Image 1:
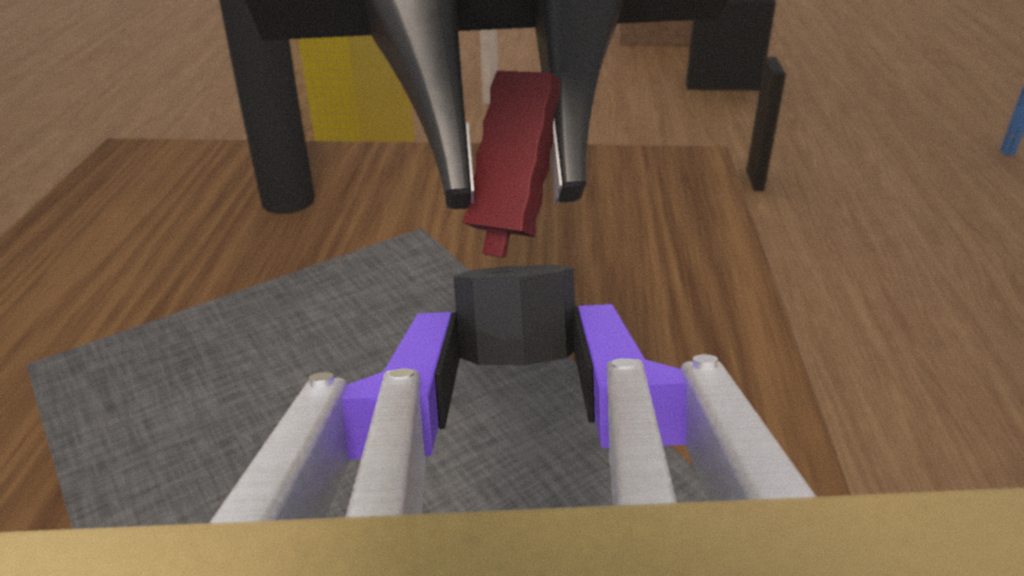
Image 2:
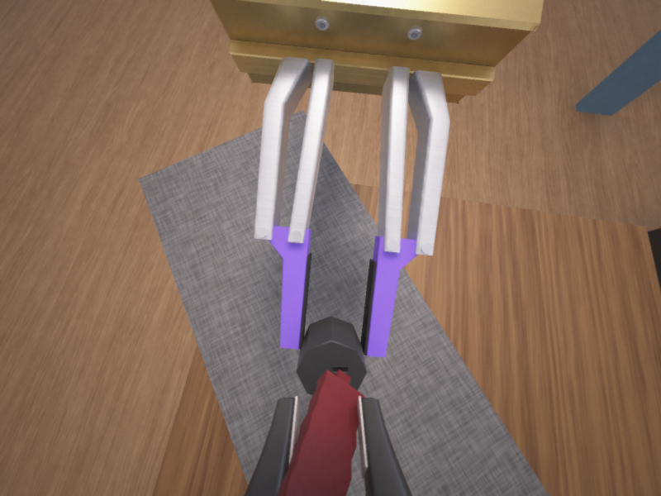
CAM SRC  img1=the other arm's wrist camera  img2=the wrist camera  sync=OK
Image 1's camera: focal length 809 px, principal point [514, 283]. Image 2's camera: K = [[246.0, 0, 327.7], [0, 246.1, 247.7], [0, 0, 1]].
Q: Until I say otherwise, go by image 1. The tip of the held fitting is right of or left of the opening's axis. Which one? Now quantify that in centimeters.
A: 0.12 cm left
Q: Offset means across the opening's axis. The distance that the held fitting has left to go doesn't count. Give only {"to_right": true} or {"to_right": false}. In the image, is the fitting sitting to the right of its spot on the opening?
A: {"to_right": false}
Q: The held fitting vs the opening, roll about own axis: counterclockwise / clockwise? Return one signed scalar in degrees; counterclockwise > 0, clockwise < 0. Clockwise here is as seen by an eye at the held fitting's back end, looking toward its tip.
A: -32
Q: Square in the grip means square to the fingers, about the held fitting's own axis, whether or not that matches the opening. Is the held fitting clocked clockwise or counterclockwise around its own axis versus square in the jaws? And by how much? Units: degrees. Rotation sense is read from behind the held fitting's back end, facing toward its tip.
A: 31 deg clockwise
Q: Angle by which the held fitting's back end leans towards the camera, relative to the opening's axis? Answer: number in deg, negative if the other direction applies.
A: -9
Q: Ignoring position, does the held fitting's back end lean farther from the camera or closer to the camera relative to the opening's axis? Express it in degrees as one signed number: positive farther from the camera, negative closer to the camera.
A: +9
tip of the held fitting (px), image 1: [493, 255]
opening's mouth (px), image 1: [499, 272]
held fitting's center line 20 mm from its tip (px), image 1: [509, 177]
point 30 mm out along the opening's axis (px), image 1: [491, 151]
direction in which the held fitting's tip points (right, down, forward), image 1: [-0.20, 0.98, -0.06]
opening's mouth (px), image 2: [340, 369]
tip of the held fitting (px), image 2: [344, 374]
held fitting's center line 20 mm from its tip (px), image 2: [331, 422]
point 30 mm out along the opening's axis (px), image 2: [345, 438]
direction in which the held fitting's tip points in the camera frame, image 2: [0.27, -0.34, 0.90]
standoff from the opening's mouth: 0.43 cm
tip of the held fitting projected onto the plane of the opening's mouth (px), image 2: [343, 367]
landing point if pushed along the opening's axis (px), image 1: [494, 273]
